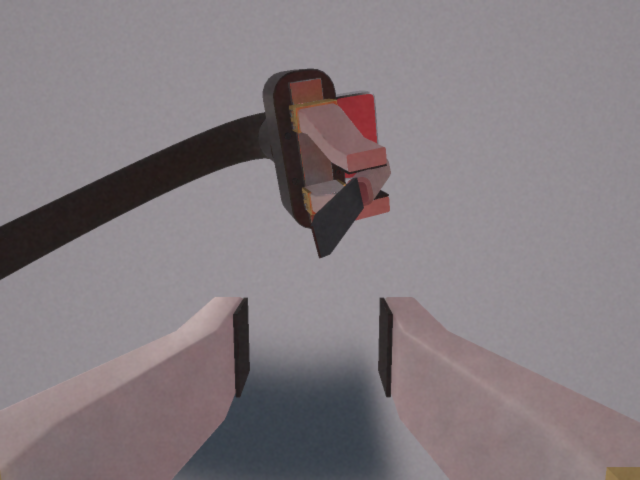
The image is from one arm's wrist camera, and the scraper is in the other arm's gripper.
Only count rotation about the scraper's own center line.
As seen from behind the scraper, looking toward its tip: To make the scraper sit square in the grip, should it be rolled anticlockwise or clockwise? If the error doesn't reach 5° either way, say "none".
Anticlockwise
